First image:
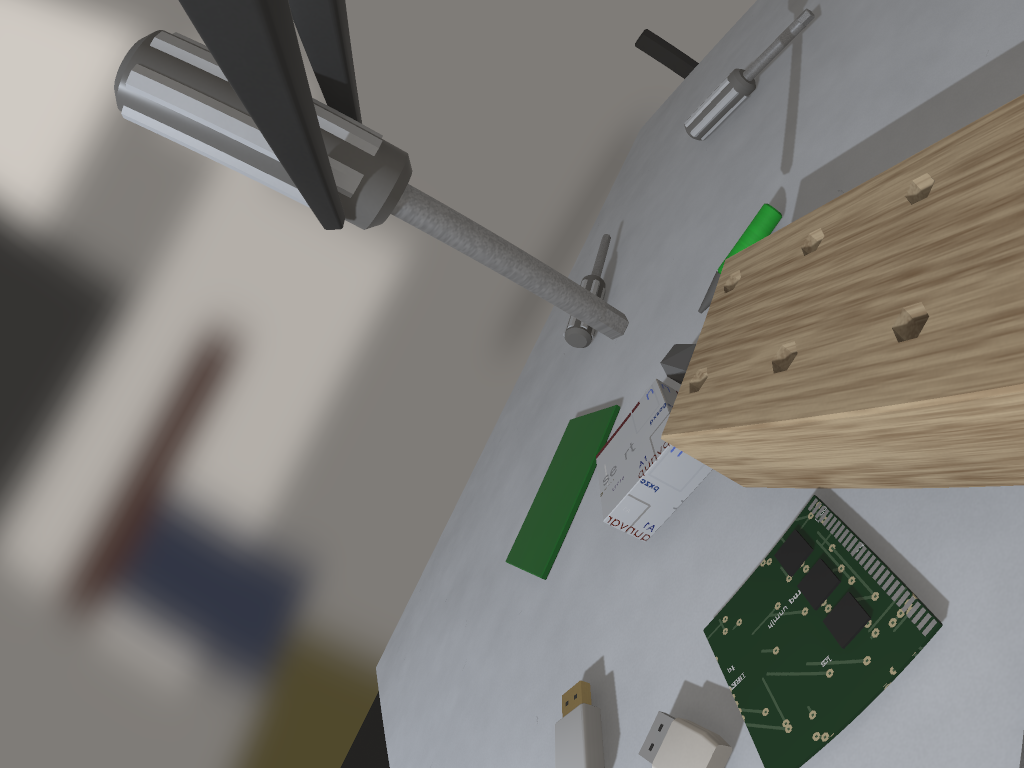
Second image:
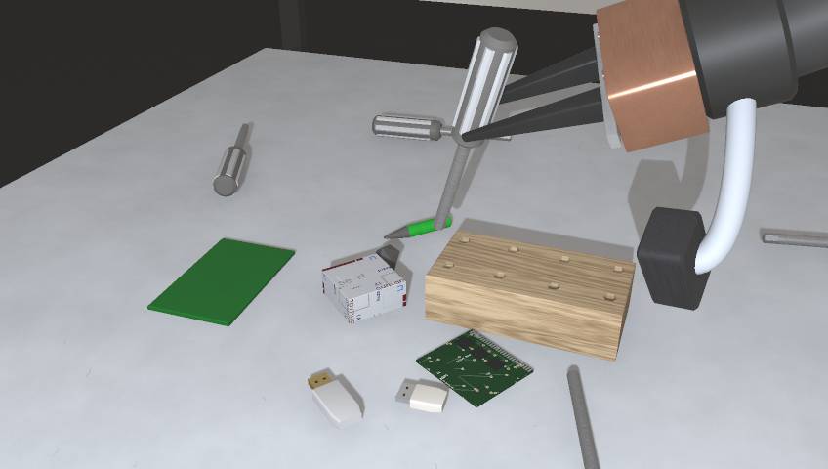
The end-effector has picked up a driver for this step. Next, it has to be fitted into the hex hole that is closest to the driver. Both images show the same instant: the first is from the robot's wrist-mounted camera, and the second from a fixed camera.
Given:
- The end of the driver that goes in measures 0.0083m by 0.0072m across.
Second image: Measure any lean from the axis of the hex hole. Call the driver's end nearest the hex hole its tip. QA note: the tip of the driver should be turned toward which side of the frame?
Right
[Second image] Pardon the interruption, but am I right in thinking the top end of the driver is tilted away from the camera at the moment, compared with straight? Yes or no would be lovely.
No
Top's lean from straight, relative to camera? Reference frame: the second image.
13° toward the camera.
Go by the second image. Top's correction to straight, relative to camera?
13° away from the camera.
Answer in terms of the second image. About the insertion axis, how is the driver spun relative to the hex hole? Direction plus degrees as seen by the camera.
CCW 15°
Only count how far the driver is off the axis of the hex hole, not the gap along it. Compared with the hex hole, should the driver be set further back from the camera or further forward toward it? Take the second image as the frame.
Further forward
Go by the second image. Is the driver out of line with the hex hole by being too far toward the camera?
No
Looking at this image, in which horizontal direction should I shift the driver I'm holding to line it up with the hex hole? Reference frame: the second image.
To the right.
